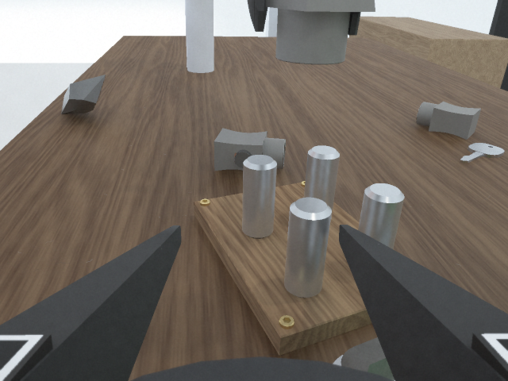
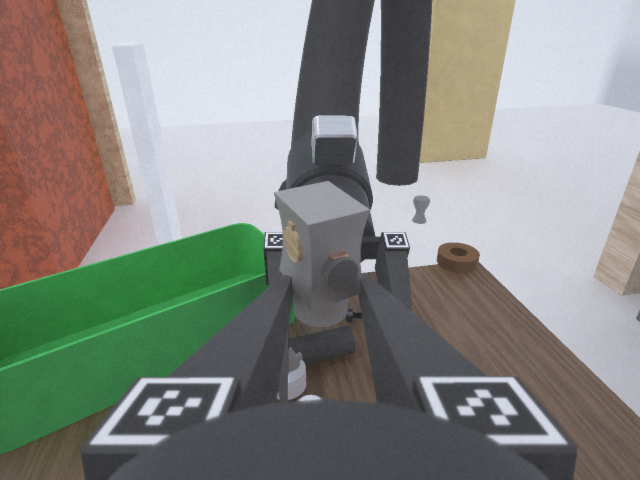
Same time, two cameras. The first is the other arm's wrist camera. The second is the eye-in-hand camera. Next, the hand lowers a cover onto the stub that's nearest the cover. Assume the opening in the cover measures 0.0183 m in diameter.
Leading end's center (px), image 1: (309, 59)
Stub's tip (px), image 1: (311, 204)
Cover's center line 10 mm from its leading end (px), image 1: (312, 27)
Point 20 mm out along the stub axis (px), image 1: (315, 159)
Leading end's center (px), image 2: (320, 309)
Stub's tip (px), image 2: (310, 405)
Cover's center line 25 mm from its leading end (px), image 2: (320, 261)
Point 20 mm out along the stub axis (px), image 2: (309, 376)
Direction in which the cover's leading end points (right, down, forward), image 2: [0.01, 0.87, 0.50]
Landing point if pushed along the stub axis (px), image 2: (322, 400)
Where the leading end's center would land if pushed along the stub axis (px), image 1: (297, 207)
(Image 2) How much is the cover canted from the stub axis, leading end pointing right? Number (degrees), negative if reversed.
0
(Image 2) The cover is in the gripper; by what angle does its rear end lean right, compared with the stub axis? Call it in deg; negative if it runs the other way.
0
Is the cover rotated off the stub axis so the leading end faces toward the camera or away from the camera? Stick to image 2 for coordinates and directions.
Away
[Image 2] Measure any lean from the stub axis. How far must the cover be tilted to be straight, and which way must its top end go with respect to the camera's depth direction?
2 degrees, top end away from the camera
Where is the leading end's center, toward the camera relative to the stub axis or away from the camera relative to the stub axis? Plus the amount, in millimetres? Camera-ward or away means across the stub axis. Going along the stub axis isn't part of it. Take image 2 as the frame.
2.7 mm away
